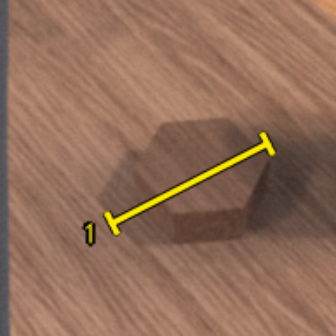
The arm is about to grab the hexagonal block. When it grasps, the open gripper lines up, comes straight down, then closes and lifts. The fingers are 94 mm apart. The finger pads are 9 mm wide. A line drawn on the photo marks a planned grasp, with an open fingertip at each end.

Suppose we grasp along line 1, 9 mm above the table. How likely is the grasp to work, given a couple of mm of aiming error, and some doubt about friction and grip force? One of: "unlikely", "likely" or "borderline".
likely
